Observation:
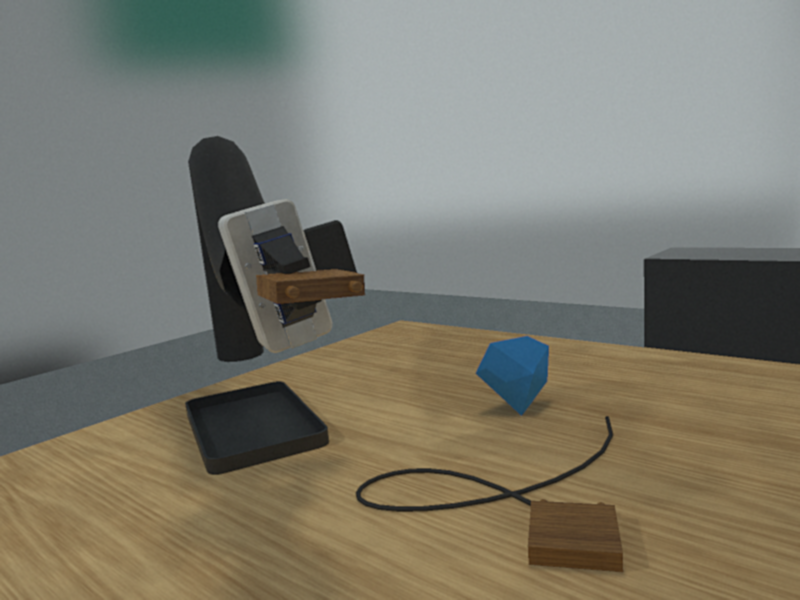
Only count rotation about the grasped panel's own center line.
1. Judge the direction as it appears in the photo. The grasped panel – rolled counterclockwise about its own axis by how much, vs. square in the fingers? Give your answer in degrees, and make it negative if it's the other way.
-15

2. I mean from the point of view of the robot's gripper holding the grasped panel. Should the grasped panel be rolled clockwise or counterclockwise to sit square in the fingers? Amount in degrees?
clockwise, 15°

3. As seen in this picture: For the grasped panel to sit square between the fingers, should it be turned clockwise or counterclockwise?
counterclockwise

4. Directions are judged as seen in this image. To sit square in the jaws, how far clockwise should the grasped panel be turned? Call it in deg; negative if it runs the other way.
-15
